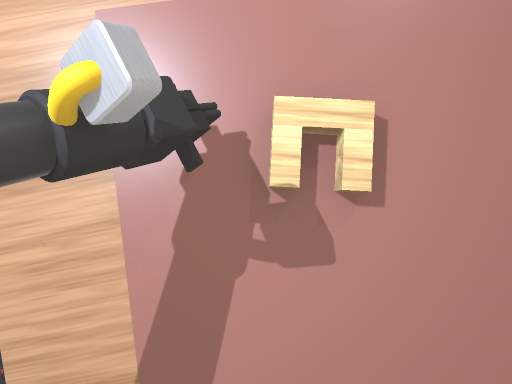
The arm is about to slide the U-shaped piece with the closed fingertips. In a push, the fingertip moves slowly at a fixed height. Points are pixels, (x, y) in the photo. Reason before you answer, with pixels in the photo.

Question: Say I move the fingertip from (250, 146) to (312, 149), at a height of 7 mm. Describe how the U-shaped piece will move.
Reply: Center of mass: (319, 140)
Looking along the push, its line passes 7 mm right of the center of mass.
Pushing on the right turns it counterclockwise.
Answer: It slides, and turns counterclockwise by about 10° (seen from above).
